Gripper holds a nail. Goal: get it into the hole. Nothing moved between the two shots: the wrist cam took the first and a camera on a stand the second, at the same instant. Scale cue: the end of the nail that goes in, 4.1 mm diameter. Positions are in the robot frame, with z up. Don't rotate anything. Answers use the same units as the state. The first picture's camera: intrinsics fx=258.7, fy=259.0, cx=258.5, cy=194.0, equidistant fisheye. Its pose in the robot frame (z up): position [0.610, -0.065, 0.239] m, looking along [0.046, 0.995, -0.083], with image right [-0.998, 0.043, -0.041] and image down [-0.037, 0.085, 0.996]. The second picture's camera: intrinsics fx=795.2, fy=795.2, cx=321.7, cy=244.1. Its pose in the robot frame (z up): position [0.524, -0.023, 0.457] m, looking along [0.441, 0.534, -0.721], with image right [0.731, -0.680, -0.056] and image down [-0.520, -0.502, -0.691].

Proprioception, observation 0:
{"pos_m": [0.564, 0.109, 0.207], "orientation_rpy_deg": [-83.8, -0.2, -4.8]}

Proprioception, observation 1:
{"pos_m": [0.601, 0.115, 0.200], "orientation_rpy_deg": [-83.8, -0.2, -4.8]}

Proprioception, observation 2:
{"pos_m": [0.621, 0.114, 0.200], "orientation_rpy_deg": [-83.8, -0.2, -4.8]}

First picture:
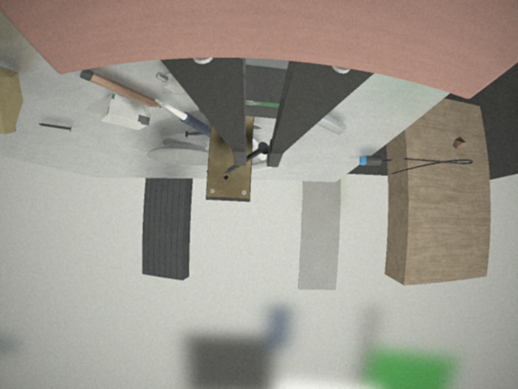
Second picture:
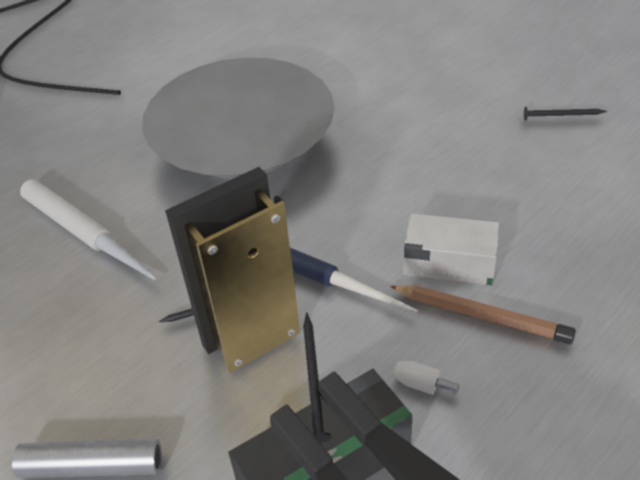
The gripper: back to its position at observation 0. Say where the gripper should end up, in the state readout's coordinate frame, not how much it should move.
[0.564, 0.109, 0.207]

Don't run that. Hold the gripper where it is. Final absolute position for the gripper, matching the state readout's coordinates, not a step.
[0.621, 0.114, 0.200]

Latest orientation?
[-83.8, -0.2, -4.8]
